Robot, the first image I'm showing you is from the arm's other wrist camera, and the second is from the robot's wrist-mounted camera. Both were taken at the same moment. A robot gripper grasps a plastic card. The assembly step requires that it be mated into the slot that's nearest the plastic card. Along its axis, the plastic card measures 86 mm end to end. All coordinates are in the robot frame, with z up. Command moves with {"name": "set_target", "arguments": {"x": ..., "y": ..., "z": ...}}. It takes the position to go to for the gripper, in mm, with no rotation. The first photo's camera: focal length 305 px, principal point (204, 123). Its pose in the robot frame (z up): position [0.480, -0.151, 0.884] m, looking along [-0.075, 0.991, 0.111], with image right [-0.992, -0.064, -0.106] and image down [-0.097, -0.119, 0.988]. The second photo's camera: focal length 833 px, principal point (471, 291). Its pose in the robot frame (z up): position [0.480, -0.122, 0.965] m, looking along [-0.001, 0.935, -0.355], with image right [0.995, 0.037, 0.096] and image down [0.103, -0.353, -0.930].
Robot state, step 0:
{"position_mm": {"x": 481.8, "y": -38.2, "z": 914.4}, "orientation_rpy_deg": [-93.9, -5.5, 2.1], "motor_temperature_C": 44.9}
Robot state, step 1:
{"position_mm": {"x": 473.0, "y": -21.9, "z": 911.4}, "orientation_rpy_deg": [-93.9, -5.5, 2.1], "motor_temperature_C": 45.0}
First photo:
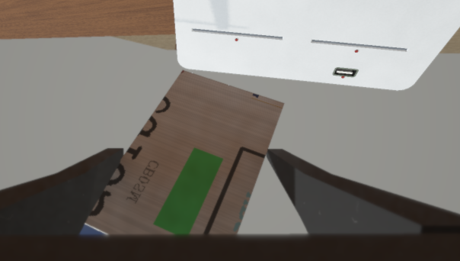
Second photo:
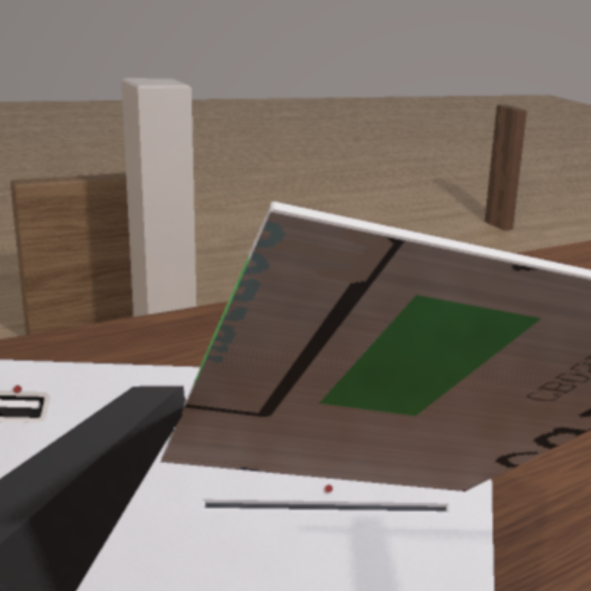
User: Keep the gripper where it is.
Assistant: {"name": "set_target", "arguments": {"x": 473.0, "y": -21.9, "z": 911.4}}
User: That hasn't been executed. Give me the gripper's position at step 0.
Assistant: {"x": 481.8, "y": -38.2, "z": 914.4}
